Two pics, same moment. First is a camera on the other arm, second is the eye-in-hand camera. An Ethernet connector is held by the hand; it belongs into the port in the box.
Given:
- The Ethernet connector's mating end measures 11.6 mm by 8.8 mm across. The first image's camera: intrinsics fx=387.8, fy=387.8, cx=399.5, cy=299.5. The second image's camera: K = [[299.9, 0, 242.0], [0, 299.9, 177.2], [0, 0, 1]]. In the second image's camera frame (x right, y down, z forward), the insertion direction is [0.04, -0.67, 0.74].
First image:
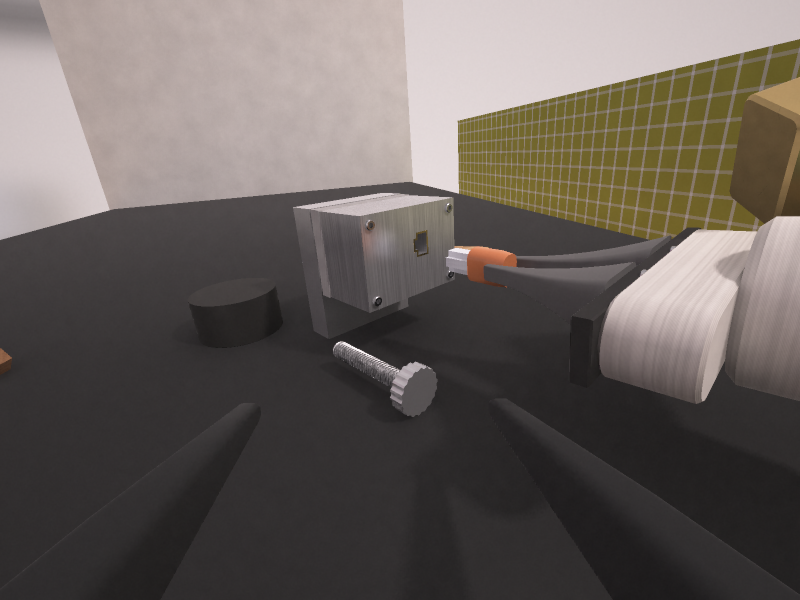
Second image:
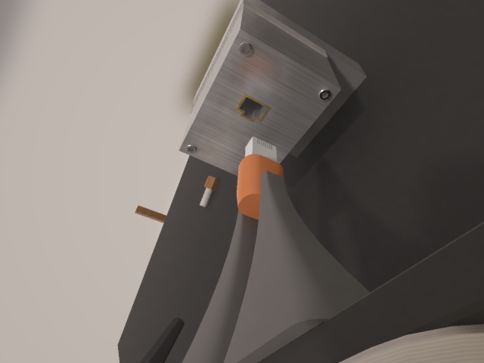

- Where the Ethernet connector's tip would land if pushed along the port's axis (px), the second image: [260, 116]
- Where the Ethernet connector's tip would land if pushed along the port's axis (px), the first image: [420, 252]
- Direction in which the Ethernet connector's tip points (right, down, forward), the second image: [0.04, -0.67, 0.74]
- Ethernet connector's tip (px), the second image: [260, 146]
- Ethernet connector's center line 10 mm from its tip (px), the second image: [260, 160]
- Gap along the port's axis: 25.3 mm
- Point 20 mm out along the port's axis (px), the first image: [447, 247]
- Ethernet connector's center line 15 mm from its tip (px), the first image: [474, 263]
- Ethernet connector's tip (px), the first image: [452, 259]
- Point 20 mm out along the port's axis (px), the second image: [253, 130]
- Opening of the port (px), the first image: [422, 243]

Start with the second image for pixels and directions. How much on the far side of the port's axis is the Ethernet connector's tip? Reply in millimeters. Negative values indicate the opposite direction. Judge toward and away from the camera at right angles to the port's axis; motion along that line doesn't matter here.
4.7

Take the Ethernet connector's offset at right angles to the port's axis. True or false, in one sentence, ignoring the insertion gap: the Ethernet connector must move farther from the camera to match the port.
False, it must not move farther from the camera.
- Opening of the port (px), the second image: [253, 108]

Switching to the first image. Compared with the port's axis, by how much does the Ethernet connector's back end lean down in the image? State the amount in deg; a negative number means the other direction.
0.0
